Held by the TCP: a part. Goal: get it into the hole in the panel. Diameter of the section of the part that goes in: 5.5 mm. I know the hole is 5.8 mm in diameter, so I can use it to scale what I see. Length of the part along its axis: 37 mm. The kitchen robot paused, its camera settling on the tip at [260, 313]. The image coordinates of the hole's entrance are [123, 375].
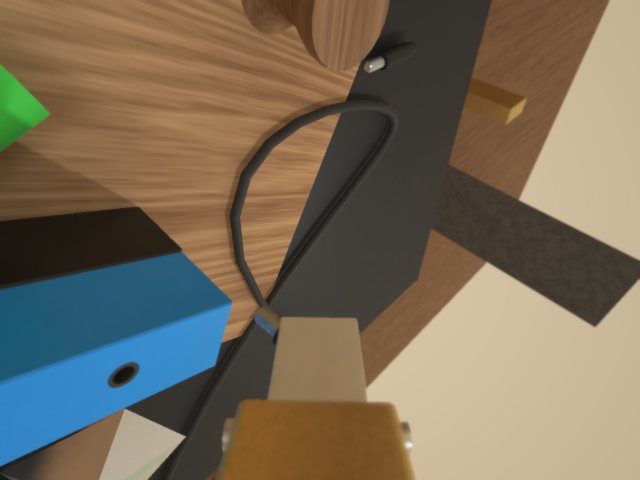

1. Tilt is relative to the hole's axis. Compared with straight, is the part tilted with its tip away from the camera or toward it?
It's tilted with its tip away from the camera.

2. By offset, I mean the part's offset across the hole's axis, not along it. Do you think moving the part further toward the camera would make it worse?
No

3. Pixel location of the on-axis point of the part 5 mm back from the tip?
[270, 322]

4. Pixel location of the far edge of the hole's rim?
[129, 378]

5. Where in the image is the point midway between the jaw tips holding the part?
[318, 353]

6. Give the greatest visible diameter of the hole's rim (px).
26 px

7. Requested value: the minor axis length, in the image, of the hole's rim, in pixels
13 px

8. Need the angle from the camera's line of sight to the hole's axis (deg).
56 degrees

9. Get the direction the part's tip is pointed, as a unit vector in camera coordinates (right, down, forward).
[-0.71, -0.43, 0.57]

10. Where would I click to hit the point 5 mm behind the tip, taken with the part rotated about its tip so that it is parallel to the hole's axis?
[270, 323]

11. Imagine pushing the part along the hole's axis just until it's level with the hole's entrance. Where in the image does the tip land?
[243, 297]
